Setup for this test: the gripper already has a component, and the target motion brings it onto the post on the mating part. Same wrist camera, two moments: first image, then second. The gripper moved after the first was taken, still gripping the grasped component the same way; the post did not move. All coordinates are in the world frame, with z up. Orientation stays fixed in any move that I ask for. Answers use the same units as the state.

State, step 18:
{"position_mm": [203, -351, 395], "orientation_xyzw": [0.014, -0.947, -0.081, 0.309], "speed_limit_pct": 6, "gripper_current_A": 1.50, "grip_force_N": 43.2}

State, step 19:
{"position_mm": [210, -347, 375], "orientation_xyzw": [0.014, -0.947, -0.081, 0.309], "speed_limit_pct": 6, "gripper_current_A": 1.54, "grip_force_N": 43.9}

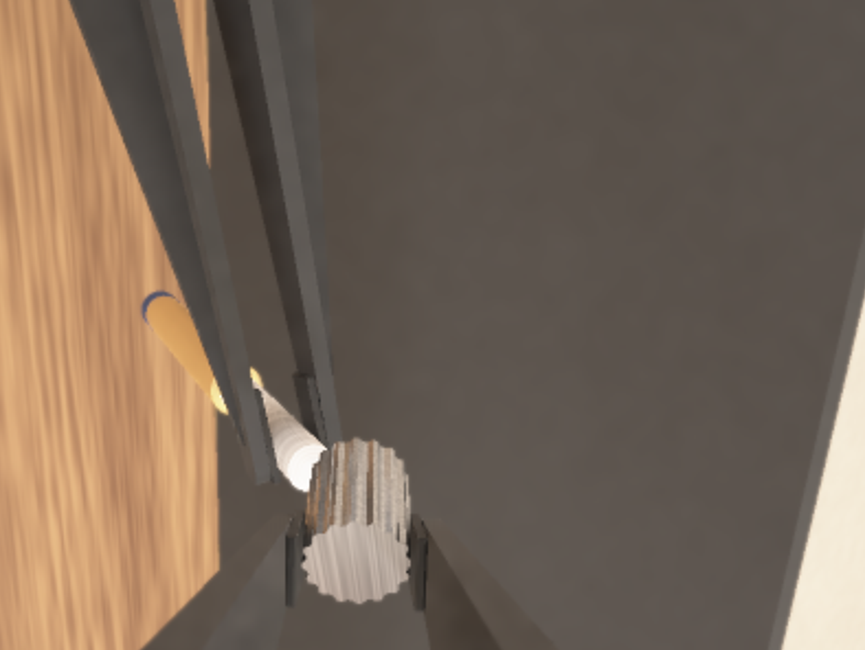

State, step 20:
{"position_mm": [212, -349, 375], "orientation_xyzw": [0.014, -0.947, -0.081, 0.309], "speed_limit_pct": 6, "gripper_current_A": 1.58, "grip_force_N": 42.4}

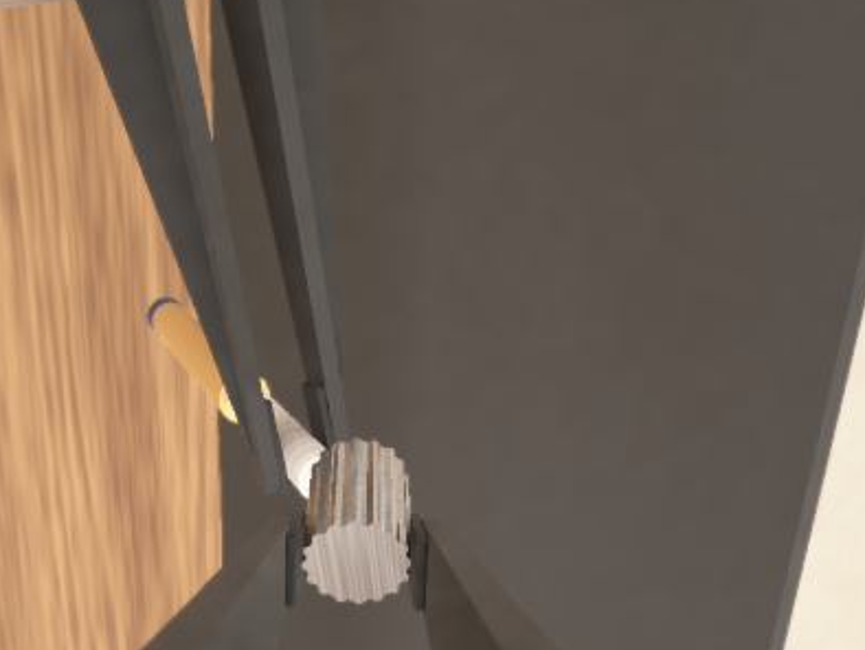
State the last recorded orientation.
[0.014, -0.947, -0.081, 0.309]
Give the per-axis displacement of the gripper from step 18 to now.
[9, 2, -20]
